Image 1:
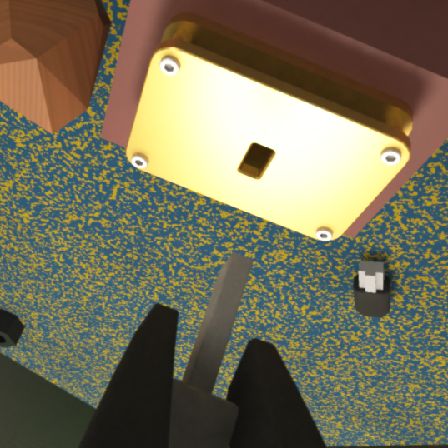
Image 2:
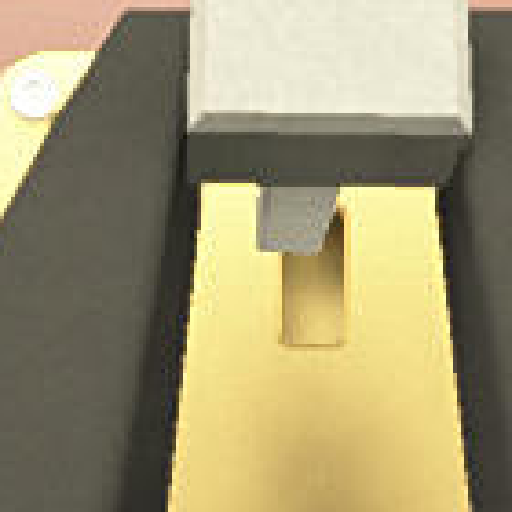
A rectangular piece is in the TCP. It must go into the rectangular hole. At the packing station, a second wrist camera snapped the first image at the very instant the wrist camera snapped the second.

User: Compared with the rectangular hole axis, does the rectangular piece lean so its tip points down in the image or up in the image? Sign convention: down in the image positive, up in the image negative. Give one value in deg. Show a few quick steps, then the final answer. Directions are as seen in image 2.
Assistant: Tip at (289, 179)
50 mm back along its center line: (326, 10)
If it were straight, that would be at (295, 25)
The difference has a component of 15.3 px up in the image
At about 14.62 px/mm, that's 15.3 / 14.62 = 1.0 mm
Its back end leans asin(1.0 / 50) = 1° that way, so its tip points down in the image
Final answer: 1

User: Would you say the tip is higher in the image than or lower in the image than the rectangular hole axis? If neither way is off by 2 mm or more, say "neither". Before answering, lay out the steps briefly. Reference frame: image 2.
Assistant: Tip at (289, 179), rectangular hole at (313, 274)
Gap along the axis ≈ 35.4 mm
Pushed straight in, it lands at (286, 247)
Its miss has a component of 26.6 px up in the image
Scale that way ≈ 9.66 px/mm
Offset = 26.6 / 9.66 = 2.8 mm
Final answer: Higher

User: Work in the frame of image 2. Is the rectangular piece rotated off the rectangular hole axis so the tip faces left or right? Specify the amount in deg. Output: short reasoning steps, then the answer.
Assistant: Tip at (289, 179)
50 mm back along its center line: (326, 10)
If it were straight, that would be at (295, 25)
The difference has a component of 31.2 px right
At about 14.94 px/mm, that's 31.2 / 14.94 = 2.1 mm
Its back end leans asin(2.1 / 50) = 2° that way, so its tip points left
Final answer: 2° left

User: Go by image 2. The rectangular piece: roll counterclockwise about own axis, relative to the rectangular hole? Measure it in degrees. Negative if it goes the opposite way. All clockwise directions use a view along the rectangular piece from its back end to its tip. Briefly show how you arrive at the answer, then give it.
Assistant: Across its tip, its midline runs from (257, 179) to (321, 180)
Matched to the rectangular hole, that would run from (257, 179) to (321, 180)
So it's rolled about 0°
Final answer: 0

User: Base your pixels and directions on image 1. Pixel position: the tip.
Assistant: (235, 267)

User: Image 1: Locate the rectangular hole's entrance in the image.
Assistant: (256, 161)

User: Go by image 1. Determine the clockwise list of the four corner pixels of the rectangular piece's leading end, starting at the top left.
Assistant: (232, 251), (253, 260), (237, 281), (218, 273)

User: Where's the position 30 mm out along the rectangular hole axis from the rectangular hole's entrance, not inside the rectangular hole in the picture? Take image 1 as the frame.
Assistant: (233, 242)

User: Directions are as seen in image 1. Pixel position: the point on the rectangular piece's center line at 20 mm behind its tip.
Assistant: (213, 333)

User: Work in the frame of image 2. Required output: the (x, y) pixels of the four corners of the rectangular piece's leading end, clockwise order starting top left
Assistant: (258, 108), (321, 109), (321, 253), (256, 252)

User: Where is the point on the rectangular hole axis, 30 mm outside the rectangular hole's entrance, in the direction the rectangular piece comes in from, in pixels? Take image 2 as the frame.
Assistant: (319, 222)

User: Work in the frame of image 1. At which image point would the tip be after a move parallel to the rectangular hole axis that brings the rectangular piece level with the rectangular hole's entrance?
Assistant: (261, 170)
